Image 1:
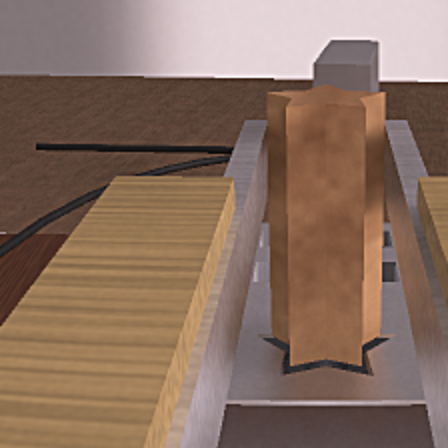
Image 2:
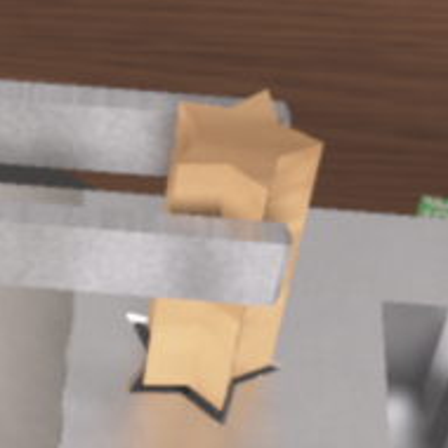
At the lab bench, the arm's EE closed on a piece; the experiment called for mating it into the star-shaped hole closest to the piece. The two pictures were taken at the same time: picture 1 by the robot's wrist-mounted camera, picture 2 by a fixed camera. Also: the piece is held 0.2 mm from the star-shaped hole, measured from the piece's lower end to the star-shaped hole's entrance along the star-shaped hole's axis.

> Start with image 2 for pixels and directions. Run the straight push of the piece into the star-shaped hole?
Yes. It's lined up and straight, so push it straight in.
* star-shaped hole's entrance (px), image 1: [326, 345]
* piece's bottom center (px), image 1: [325, 343]
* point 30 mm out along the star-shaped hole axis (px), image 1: [326, 177]
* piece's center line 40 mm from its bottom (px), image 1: [325, 113]
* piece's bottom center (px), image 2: [200, 358]
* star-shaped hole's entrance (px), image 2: [197, 359]
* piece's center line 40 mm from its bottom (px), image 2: [240, 153]
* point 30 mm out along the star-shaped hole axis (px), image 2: [225, 210]
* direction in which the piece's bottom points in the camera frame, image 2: [-0.01, 0.61, 0.79]
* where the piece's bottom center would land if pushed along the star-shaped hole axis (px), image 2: [200, 359]
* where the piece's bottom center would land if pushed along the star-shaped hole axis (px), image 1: [325, 344]

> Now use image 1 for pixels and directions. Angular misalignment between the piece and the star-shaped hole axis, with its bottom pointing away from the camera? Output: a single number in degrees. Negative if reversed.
0.0
